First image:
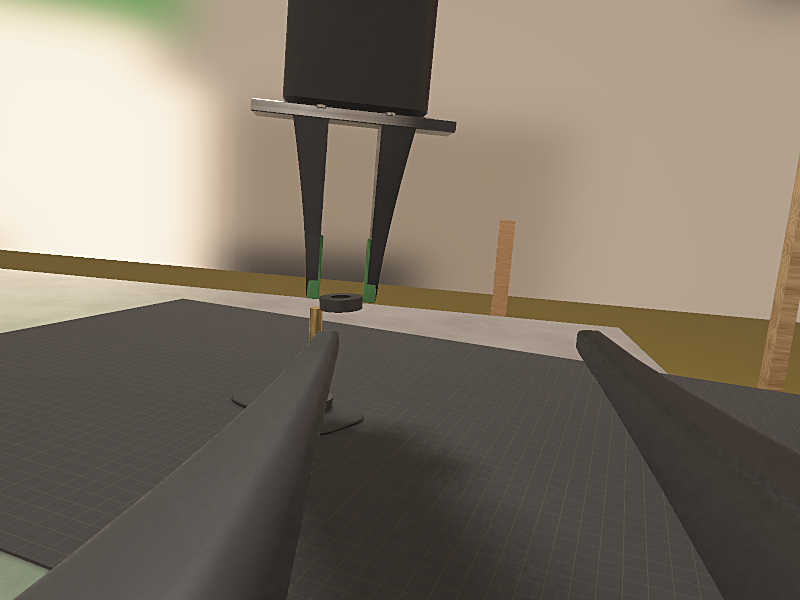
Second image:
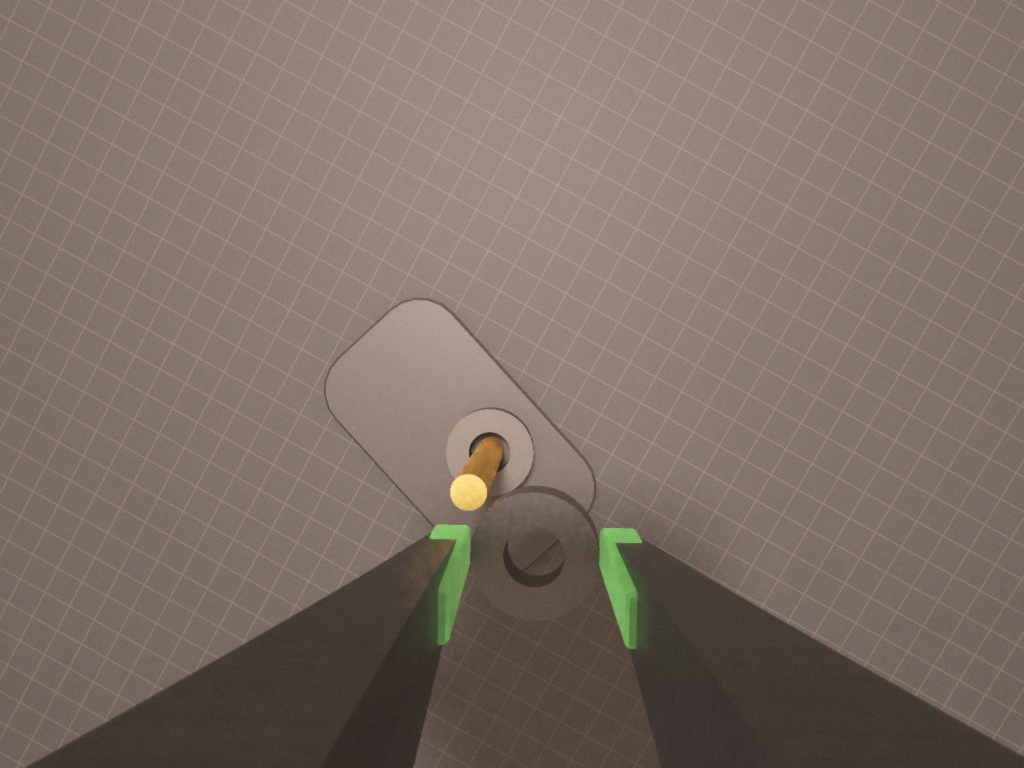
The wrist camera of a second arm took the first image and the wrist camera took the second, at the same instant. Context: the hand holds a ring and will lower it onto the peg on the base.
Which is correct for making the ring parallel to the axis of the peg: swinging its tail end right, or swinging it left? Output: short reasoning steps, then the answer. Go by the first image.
Leading end at (341, 308)
10 mm back along its center line: (340, 290)
If it were straight, that would be at (342, 290)
The difference has a component of 1.5 px left
At about 1.9 px/mm, that's 1.5 / 1.9 = 0.8 mm
Its tail end leans asin(0.8 / 10) = 5° that way, so its leading end points right
=> Right
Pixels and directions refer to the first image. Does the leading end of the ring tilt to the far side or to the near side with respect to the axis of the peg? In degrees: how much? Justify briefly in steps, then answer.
If it were straight, the ring would be seen about 79° from end-on
It's seen about 79° from end-on
Its tail end leans 79 - 79 = 0°
=> 0°
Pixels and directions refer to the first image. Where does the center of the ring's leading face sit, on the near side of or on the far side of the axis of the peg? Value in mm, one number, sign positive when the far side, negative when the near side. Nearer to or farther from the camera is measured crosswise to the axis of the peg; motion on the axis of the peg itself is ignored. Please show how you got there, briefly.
The first image: leading end at (341, 308), peg at (316, 307)
The second image: leading end at (537, 546), peg at (468, 492)
Let g be the gap along the axis, d the offset away from the first image's camera, and s the offset to the right in the first image
s ≈ 13.2 mm
In the first image it looks 0.1 mm out along the axis: 0.98 g + 0.19 d = 0.1
In the second image it looks 2.8 mm out along the axis: 0.23 g - 0.87 d - 0.43 s = 2.8
Solving: g = 1.9 mm, d = -9.2 mm
=> -9.2
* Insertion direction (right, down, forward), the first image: [-0.07, 0.98, 0.17]
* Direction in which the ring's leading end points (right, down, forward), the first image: [0.01, 0.98, 0.18]
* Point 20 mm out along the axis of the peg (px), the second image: (454, 518)
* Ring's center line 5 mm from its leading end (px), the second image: (534, 554)
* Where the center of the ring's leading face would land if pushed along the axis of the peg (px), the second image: (537, 543)
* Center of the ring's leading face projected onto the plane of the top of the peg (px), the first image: (341, 312)
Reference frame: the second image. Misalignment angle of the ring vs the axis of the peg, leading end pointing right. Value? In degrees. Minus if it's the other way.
4
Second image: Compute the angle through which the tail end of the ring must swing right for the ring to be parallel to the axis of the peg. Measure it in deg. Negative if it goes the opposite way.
4
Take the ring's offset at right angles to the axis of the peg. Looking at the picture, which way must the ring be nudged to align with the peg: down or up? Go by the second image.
Up
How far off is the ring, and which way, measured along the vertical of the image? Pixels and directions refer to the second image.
9.6 mm toward the bottom
